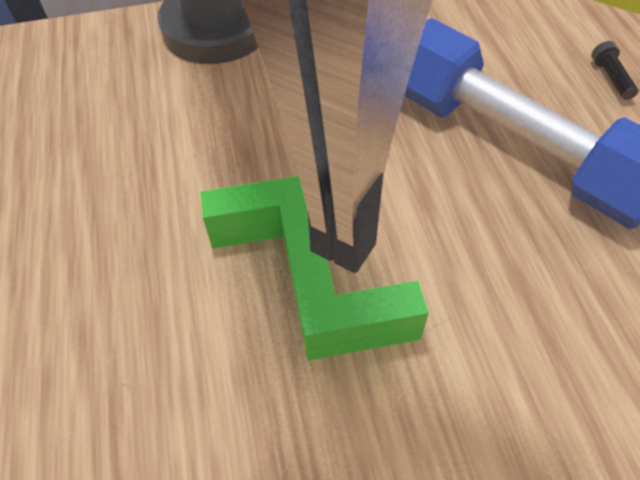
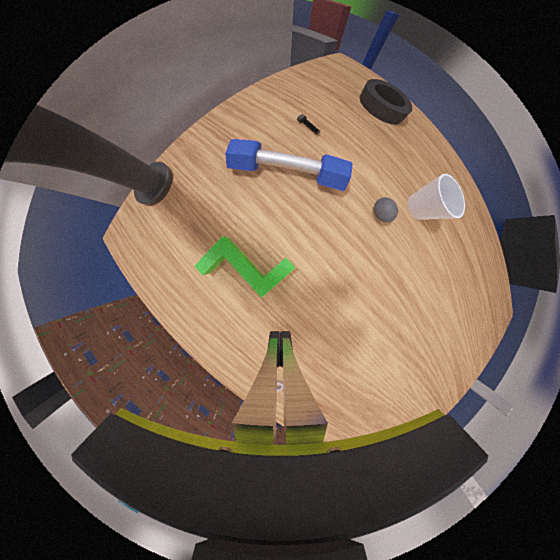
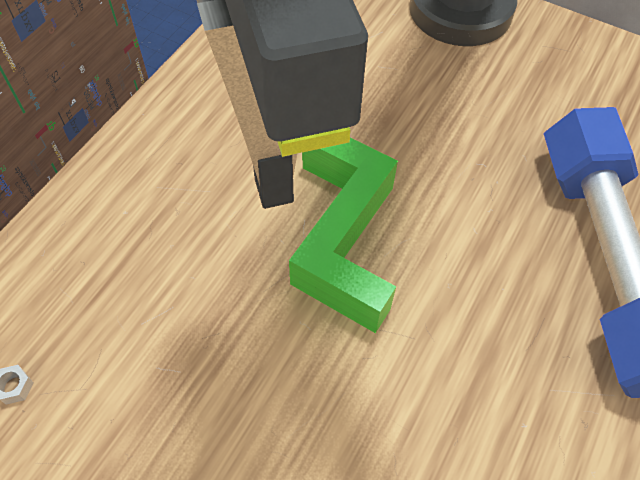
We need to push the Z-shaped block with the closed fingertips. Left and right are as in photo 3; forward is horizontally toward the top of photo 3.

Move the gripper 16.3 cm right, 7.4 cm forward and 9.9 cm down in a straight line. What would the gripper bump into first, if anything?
Nothing
